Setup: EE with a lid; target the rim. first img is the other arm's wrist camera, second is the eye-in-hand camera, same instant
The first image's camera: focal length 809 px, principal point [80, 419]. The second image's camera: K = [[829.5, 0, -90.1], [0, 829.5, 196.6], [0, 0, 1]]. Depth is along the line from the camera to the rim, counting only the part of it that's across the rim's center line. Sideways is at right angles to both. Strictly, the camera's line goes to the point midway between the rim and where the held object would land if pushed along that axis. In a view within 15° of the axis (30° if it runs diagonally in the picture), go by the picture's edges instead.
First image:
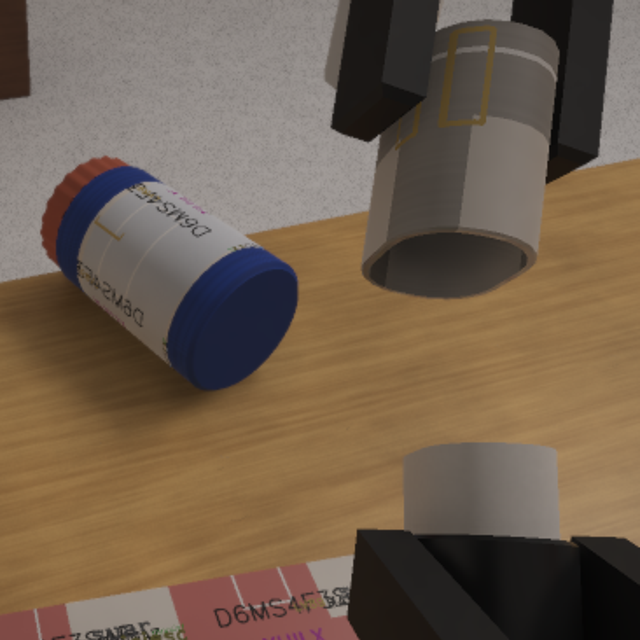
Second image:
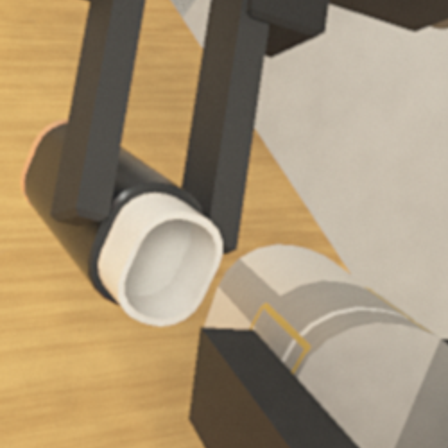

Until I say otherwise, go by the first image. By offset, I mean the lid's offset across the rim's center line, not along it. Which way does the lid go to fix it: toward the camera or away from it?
Away from the camera, 4.3 mm.

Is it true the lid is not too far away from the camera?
Yes

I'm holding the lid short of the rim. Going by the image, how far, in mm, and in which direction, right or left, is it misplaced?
3.4 mm, left

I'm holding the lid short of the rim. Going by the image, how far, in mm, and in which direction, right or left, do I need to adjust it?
3.4 mm, right

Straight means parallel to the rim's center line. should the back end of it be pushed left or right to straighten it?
left

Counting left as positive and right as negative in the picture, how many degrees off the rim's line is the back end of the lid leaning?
-7°

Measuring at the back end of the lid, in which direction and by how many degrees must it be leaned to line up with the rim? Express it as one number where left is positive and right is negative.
+7°
